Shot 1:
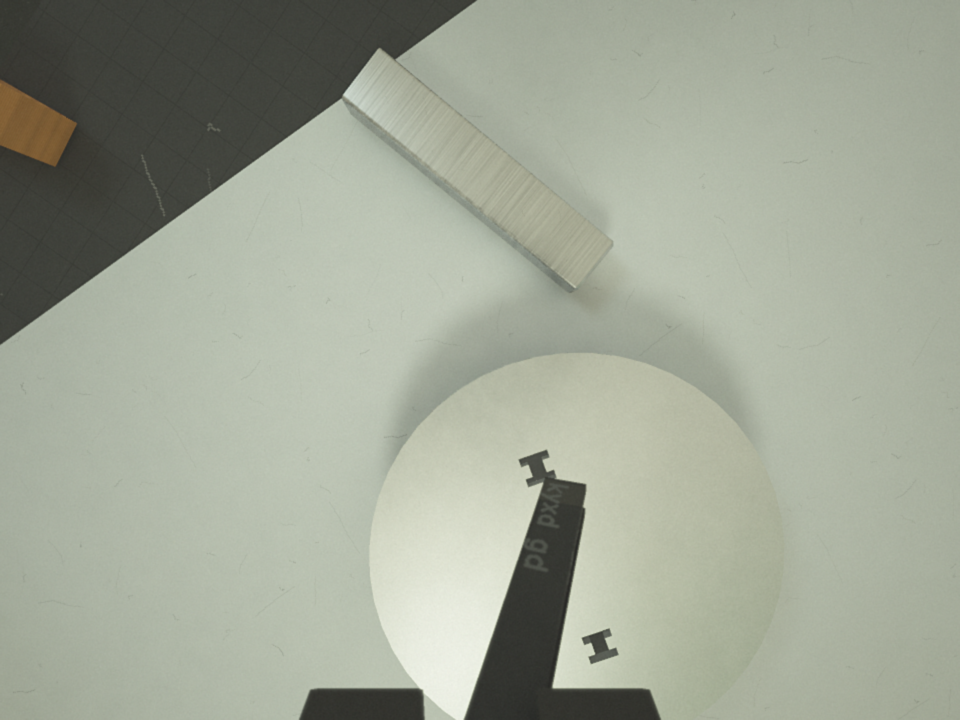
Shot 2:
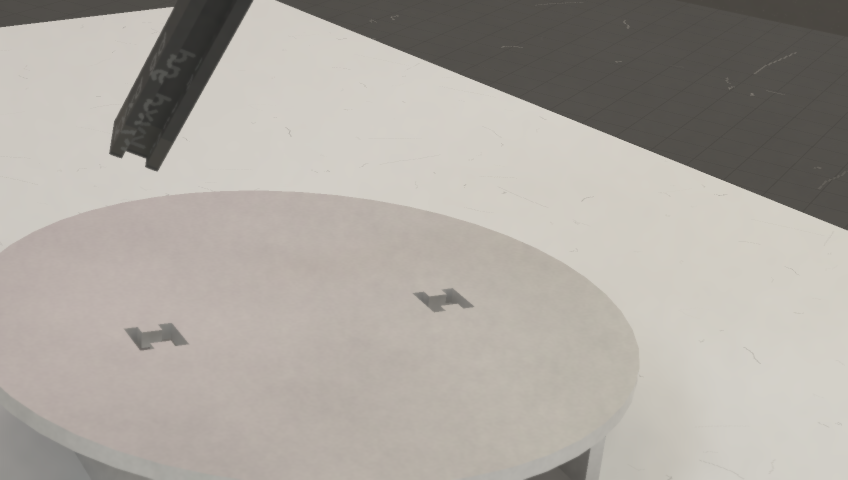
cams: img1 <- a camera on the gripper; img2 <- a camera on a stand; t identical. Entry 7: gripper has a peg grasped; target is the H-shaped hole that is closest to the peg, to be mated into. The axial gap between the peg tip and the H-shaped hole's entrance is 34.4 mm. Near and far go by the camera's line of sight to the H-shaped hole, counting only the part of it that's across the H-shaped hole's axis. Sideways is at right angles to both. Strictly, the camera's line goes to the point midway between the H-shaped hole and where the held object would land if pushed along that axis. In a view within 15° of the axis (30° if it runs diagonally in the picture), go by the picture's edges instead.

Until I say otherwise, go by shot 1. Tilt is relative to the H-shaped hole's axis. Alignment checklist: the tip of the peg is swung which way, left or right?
right
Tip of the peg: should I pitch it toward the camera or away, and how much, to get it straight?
Away, 11°
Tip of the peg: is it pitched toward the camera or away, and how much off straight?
Toward, 11°
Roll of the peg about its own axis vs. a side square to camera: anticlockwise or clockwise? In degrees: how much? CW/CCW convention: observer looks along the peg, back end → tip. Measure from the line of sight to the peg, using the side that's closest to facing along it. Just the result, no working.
10 deg anticlockwise
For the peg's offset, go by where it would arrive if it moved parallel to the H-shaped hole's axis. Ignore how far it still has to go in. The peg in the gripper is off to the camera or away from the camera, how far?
To the camera, 4 mm.
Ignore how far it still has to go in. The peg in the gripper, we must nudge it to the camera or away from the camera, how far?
Away from the camera, 4 mm.
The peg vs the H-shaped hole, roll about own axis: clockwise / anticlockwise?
clockwise
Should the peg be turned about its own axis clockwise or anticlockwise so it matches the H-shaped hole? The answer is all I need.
anticlockwise
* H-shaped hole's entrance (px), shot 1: [537, 468]
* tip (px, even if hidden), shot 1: [565, 494]
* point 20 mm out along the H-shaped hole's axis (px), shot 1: [548, 493]
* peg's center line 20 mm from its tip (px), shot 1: [546, 570]
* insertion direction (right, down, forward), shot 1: [0.00, -0.06, 1.00]
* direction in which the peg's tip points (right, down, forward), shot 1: [0.34, -0.40, 0.85]
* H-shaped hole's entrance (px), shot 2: [156, 336]
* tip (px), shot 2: [134, 148]
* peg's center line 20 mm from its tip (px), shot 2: [181, 62]
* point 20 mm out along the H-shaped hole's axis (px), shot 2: [161, 231]
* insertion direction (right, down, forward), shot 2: [-0.10, 0.92, 0.38]
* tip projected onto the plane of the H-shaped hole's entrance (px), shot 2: [127, 332]
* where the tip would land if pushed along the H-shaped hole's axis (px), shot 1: [542, 451]
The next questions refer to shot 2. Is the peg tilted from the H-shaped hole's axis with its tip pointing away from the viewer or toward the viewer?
away
